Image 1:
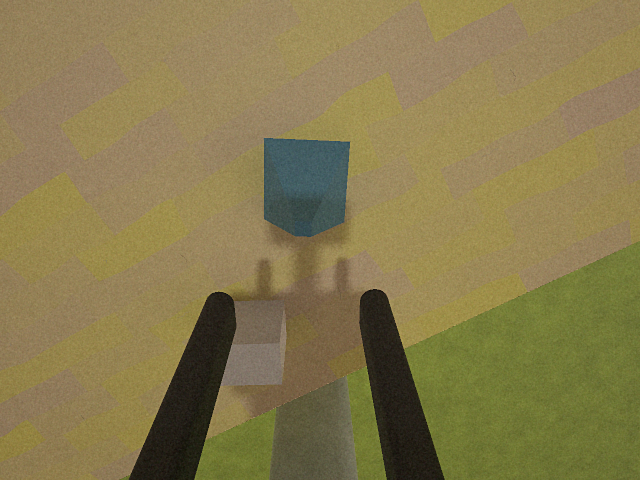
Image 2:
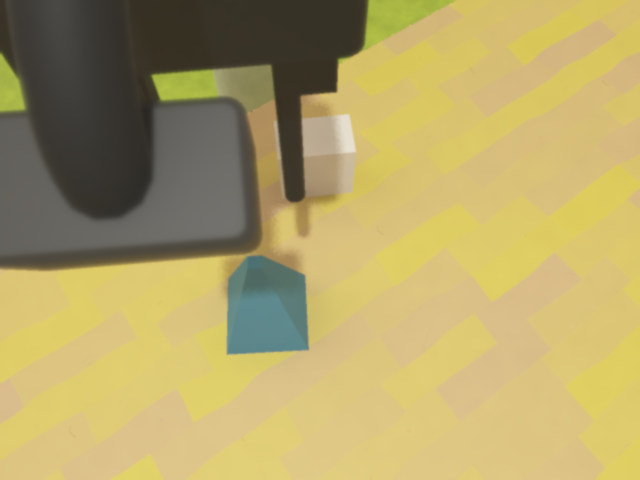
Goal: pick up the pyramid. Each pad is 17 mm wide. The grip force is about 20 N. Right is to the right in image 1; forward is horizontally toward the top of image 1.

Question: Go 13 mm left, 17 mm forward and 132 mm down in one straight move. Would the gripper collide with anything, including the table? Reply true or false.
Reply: true
